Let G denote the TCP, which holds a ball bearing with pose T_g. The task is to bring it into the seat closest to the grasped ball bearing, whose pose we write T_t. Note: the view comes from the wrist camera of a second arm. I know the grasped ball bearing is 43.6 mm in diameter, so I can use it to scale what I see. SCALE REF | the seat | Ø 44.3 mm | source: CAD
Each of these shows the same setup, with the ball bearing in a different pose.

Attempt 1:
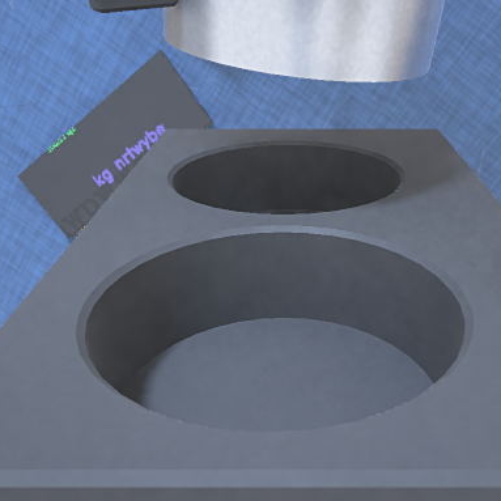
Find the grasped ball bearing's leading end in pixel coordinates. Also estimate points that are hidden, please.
(298, 48)
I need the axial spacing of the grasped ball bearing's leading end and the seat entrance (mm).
22.6

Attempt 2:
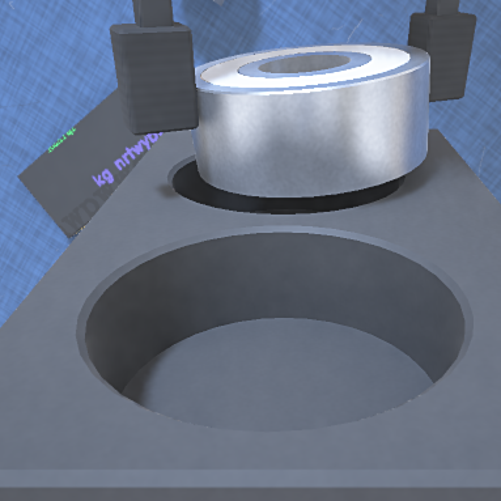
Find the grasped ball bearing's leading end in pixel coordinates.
(311, 154)
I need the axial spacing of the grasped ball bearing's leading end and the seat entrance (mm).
3.3

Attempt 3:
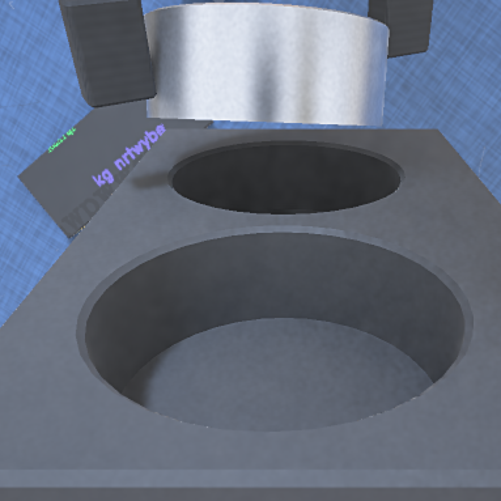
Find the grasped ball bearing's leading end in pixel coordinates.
(266, 121)
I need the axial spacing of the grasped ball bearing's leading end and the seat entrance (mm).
9.0

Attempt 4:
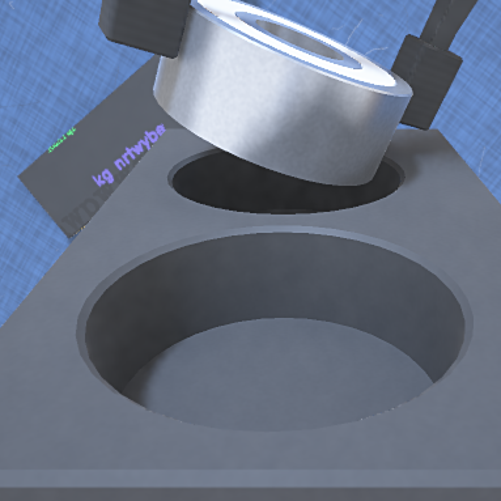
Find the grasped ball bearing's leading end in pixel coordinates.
(269, 128)
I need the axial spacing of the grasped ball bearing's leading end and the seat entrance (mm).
8.1

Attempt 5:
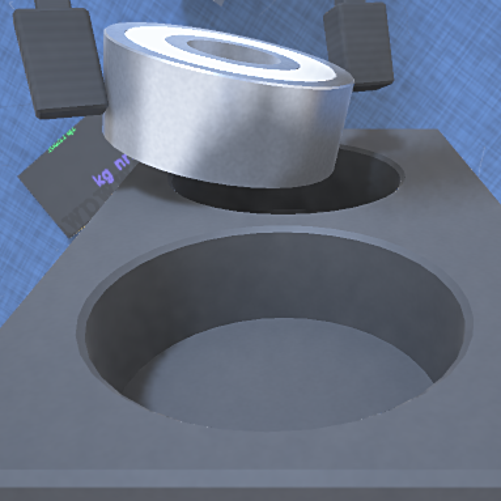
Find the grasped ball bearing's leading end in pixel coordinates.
(222, 143)
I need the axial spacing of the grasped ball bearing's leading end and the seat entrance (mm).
5.4

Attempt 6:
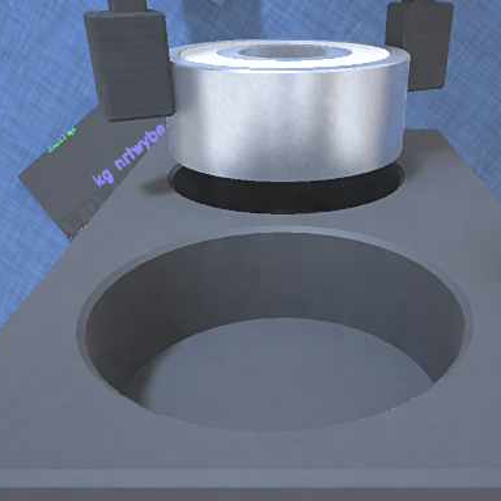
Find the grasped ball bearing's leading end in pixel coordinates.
(286, 145)
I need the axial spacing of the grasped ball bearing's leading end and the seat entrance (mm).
5.0

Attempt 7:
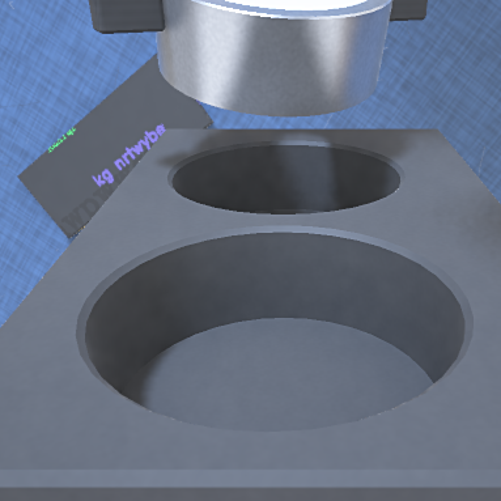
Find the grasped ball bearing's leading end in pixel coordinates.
(269, 66)
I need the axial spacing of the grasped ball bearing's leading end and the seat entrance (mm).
17.0

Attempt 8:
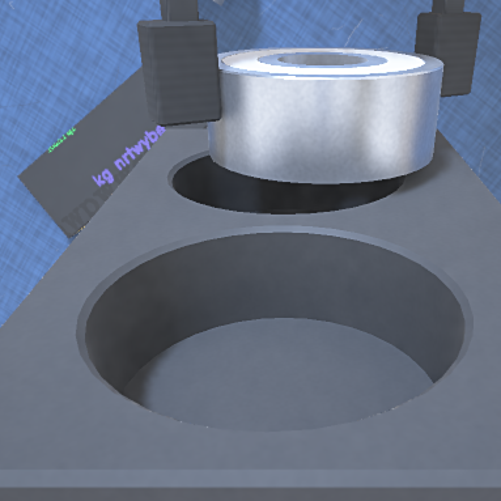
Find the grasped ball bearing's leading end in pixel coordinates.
(320, 149)
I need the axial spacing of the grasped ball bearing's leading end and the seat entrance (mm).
3.3
